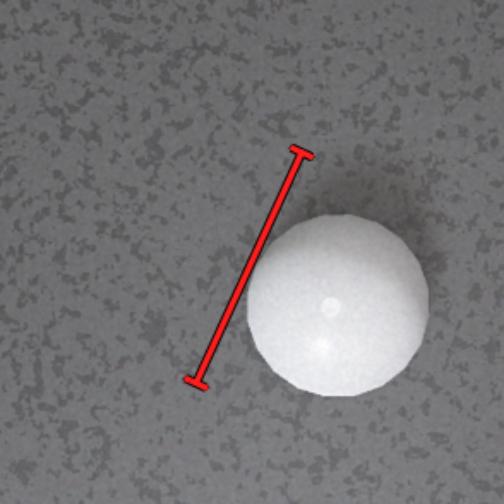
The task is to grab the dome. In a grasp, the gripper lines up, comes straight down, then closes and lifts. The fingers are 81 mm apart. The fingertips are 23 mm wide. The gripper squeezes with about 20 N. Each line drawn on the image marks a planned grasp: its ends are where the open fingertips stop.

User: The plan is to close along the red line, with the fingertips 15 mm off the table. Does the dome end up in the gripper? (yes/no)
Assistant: no
